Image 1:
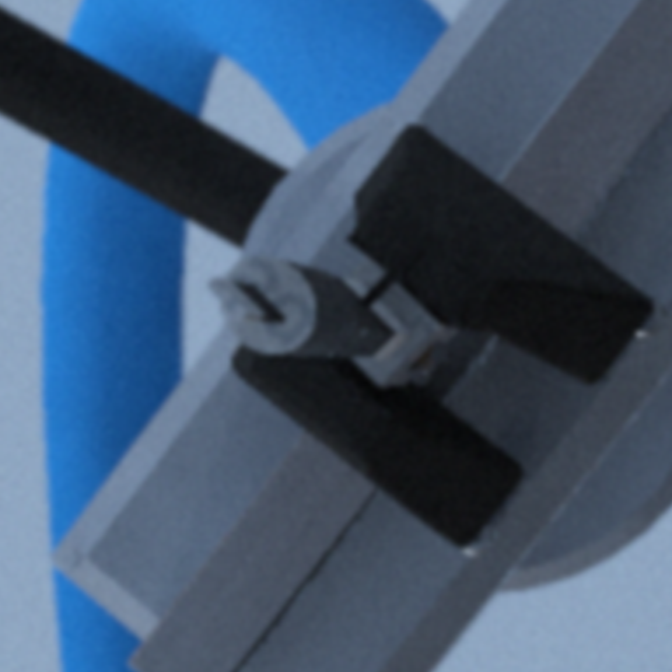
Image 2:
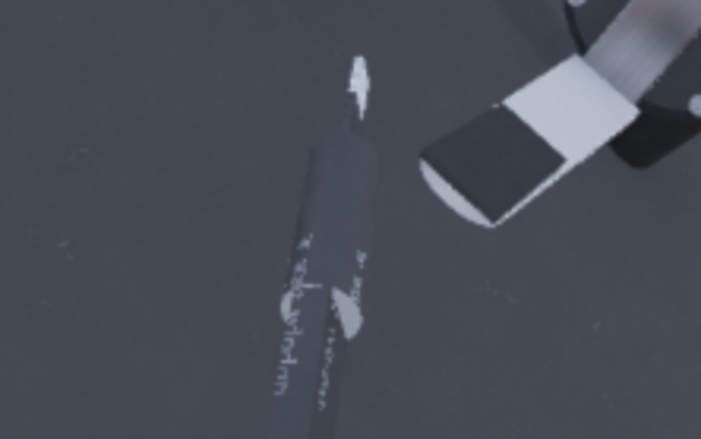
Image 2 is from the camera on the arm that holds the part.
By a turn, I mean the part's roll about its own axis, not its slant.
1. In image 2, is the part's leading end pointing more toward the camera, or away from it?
Away
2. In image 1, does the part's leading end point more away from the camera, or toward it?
Toward
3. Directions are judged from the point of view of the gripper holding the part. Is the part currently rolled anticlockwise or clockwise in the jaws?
Anticlockwise
